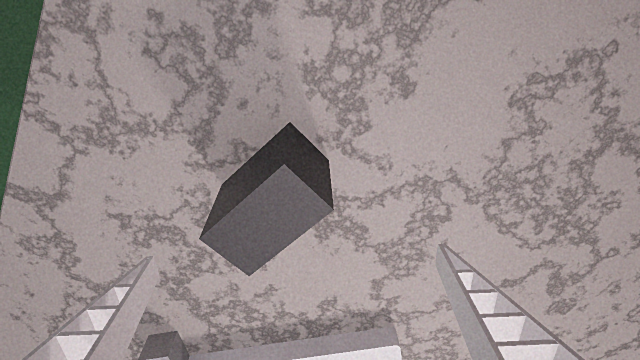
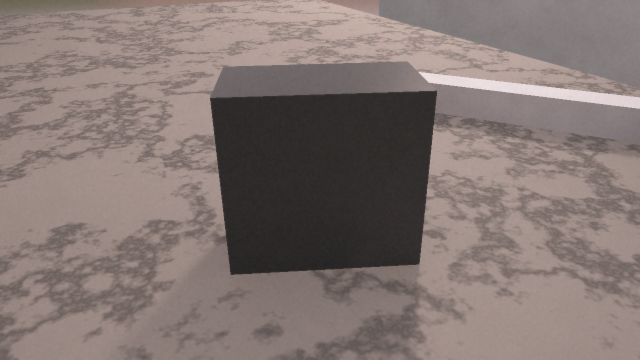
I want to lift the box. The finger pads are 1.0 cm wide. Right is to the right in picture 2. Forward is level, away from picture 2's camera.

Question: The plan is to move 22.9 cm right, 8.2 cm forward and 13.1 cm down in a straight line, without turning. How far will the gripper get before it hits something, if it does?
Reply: All the way
